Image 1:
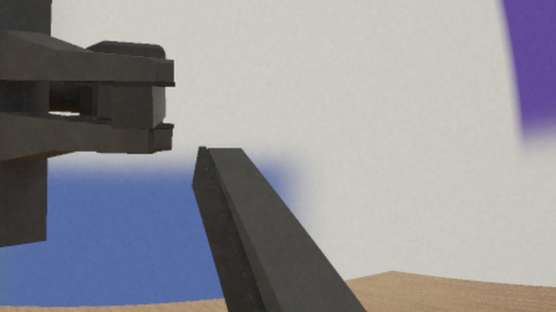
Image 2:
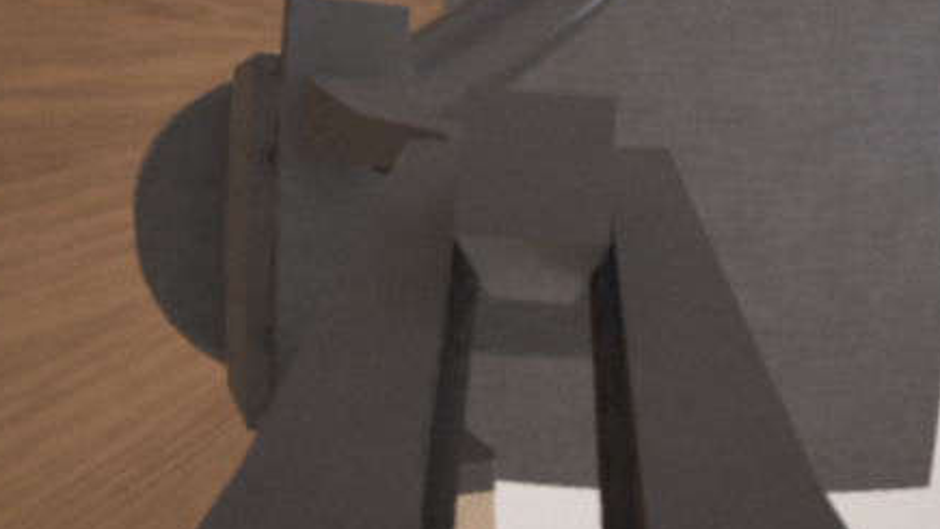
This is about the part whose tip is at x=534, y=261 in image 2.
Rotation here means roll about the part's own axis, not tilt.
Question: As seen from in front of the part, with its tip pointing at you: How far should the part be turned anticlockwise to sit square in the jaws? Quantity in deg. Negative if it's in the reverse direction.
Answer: -2.5
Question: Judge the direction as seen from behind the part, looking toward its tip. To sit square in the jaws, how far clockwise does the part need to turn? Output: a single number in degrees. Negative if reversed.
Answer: -2.5
